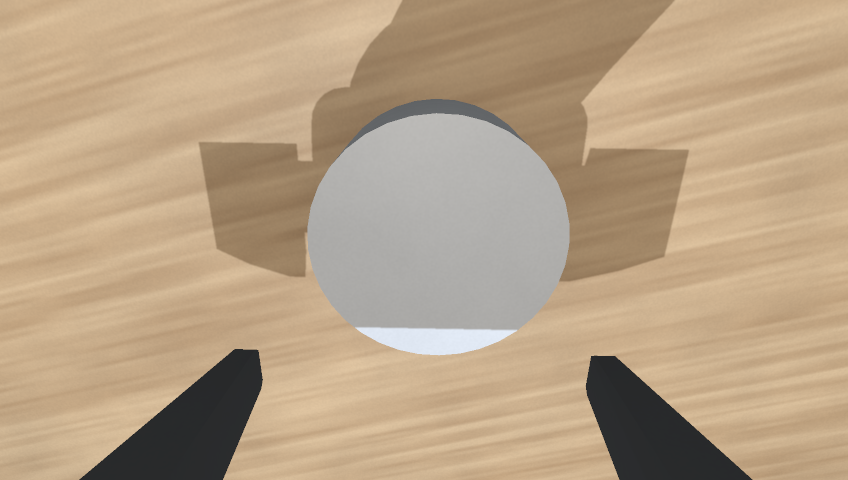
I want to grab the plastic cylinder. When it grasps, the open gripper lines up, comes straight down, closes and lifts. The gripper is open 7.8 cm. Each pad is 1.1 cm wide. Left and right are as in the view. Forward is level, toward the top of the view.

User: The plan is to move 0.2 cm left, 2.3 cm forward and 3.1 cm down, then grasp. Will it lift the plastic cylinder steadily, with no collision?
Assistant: Yes.

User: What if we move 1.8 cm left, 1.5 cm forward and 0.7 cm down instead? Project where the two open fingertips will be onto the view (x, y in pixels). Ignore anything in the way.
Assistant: [188, 294] and [513, 299]

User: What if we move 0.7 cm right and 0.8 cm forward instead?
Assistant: [287, 335] and [625, 341]

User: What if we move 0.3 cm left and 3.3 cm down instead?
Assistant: [287, 295] and [544, 300]

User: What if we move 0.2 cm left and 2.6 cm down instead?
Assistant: [282, 308] and [552, 313]

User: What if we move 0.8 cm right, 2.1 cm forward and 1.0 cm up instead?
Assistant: [267, 310] and [656, 317]
